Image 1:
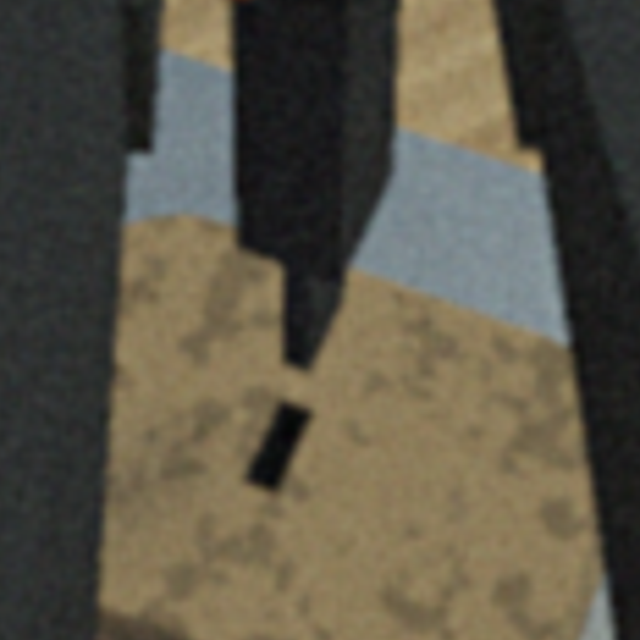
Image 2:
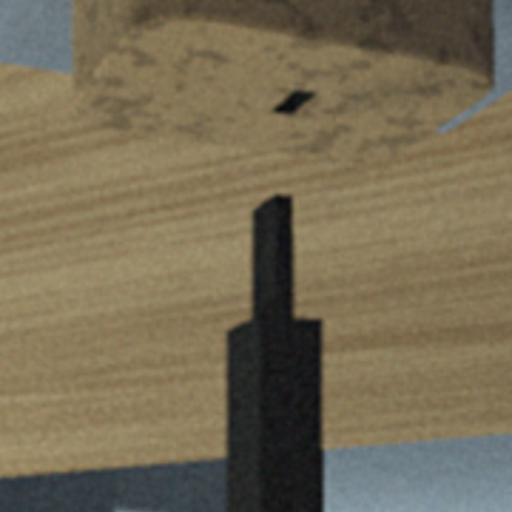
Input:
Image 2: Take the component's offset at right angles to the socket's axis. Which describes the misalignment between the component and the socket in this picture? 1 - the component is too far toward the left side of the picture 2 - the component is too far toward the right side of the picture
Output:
1
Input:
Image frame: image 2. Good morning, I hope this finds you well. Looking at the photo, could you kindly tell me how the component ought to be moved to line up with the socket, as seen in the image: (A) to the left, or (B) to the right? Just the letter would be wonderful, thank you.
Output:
B
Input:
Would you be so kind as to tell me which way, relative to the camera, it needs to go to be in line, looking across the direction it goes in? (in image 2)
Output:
Toward the camera
